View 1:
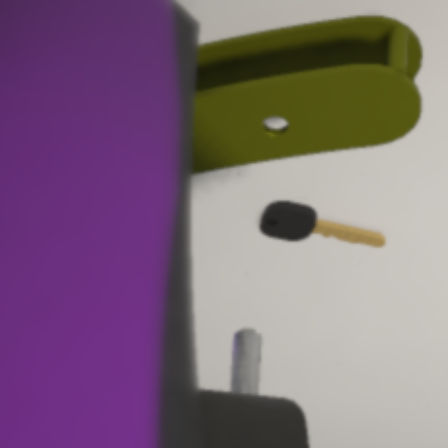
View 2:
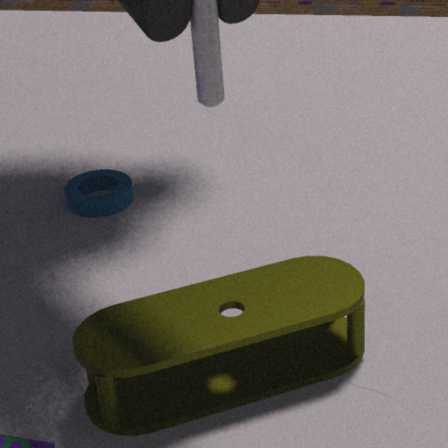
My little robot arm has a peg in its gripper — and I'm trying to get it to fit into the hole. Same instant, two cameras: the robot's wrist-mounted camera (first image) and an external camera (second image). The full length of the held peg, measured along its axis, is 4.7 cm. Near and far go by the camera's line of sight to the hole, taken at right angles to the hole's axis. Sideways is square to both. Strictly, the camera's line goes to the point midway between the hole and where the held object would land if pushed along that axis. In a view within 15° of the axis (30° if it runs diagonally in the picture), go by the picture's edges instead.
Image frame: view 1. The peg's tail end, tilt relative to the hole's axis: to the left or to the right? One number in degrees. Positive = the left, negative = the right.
0
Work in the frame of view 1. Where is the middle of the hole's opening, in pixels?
(274, 126)
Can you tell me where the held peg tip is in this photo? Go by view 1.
(248, 332)
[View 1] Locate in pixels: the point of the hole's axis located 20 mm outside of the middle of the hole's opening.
(266, 185)
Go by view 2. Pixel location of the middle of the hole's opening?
(231, 308)
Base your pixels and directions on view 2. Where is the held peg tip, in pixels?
(211, 103)
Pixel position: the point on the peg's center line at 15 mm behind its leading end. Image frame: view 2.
(206, 42)
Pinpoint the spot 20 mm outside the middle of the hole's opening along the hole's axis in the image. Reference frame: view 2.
(226, 246)
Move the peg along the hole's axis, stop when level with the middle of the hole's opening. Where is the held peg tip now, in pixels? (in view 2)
(229, 308)
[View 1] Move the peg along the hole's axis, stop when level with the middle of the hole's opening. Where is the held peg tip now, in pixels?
(272, 126)
